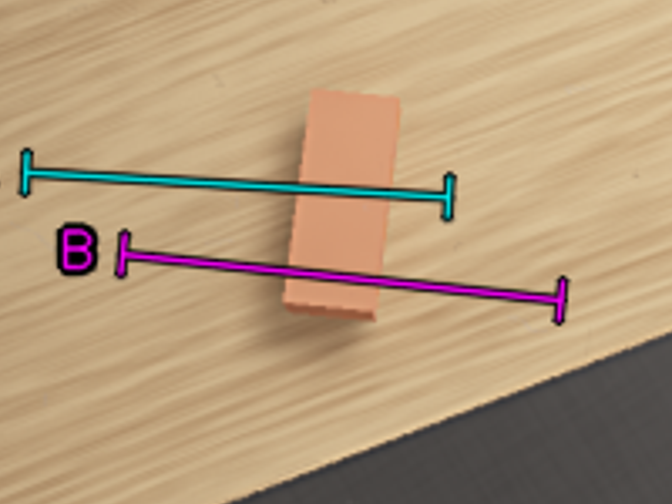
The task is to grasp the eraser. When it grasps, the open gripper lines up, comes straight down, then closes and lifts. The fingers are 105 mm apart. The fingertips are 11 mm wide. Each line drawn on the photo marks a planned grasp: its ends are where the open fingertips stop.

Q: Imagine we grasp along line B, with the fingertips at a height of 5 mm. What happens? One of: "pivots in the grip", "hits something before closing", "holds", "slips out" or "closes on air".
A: holds
